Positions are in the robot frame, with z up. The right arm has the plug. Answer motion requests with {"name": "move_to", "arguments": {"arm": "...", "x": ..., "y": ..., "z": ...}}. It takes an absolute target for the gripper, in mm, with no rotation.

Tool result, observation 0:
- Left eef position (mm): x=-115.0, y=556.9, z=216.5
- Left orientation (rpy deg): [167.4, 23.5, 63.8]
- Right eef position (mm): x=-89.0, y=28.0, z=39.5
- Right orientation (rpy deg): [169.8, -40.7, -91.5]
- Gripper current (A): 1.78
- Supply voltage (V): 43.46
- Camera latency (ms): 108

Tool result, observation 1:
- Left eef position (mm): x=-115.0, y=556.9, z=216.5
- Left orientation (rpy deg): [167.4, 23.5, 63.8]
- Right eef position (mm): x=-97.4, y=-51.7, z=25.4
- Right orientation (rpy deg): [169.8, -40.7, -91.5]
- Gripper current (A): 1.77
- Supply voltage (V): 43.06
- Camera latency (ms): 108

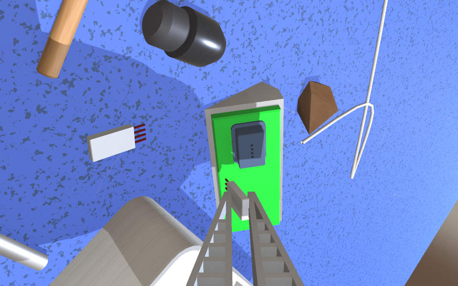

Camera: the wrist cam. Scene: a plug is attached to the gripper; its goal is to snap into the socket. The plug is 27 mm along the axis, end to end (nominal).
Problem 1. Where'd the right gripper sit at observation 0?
x=-89.0, y=28.0, z=39.5
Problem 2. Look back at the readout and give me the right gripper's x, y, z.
x=-97.4, y=-51.7, z=25.4
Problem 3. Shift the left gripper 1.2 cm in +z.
{"name": "move_to", "arguments": {"arm": "left", "x": -115.0, "y": 556.9, "z": 228.5}}
